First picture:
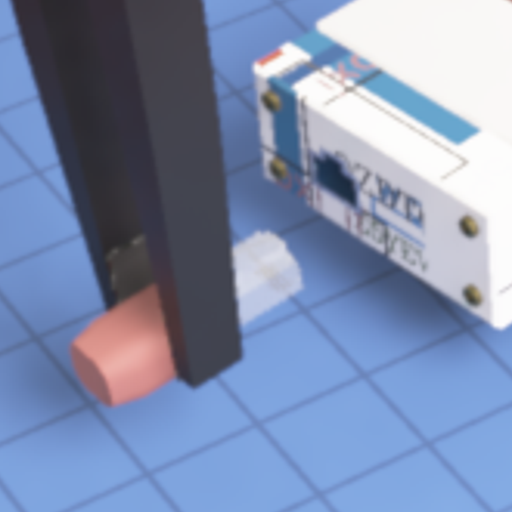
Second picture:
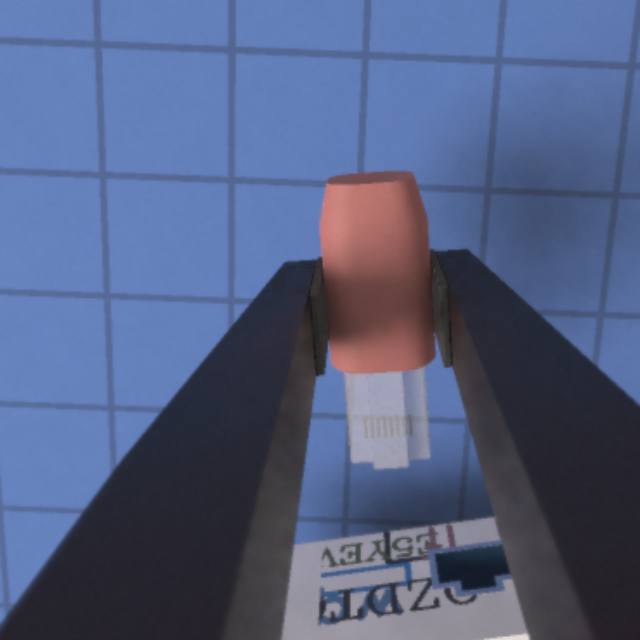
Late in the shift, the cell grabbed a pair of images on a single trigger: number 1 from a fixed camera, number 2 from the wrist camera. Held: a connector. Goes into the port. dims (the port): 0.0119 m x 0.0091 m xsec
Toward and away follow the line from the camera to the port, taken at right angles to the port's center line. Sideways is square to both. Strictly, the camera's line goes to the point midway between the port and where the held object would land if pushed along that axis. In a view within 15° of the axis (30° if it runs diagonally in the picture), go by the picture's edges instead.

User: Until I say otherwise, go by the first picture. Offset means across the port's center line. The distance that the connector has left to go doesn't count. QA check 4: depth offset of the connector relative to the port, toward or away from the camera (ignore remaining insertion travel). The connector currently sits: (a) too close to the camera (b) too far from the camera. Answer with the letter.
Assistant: a
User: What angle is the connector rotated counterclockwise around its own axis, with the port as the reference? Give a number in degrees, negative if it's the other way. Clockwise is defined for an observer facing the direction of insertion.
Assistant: 0
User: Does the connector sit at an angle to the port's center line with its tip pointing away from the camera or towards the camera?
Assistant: Towards
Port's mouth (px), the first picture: (335, 181)
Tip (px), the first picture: (281, 259)
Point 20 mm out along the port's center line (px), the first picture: (254, 231)
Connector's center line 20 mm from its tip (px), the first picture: (191, 314)
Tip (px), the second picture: (390, 450)
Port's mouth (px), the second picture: (474, 563)
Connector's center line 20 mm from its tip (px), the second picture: (380, 323)
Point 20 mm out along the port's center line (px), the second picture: (457, 451)
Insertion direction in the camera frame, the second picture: [0.16, 0.96, 0.24]
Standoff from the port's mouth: 22.0 mm
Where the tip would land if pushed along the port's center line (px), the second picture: (410, 574)
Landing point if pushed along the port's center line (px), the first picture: (371, 202)
